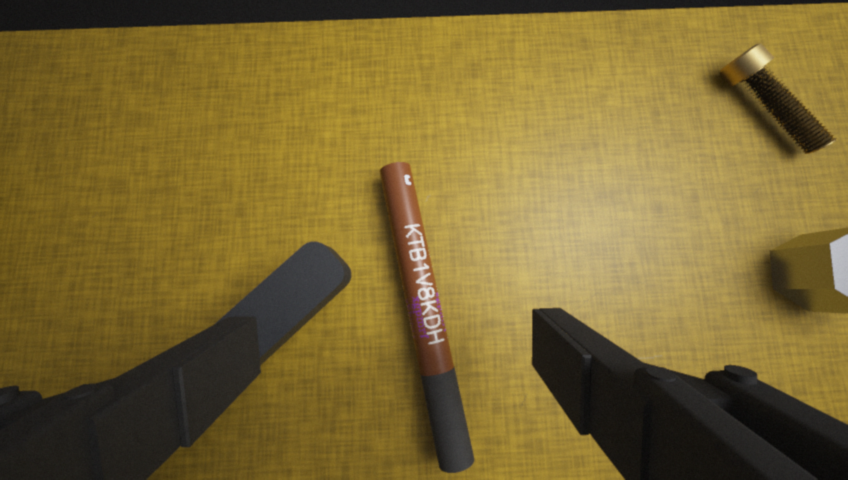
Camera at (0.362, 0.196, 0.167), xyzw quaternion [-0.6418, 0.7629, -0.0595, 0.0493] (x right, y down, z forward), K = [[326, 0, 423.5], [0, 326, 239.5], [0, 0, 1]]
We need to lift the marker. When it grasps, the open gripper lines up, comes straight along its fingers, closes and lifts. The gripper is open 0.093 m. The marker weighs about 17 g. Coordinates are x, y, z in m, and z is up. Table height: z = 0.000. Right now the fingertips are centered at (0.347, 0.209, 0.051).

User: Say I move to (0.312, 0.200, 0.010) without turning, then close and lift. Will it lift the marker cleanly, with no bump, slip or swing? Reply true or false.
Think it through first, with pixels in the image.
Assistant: Open fingertips: (330, 405) and (536, 399)
Their height above the table: 0.010 m
Way in: clear.
The fingers overlap it by 0.009 m from their tips.
Width at the pads: 0.017 m
Once gripped, the pads press on it about 15° from head-on.
Weight: about 17 g
Center of mass: (423, 306)
The pads can hold that.
Answer: true
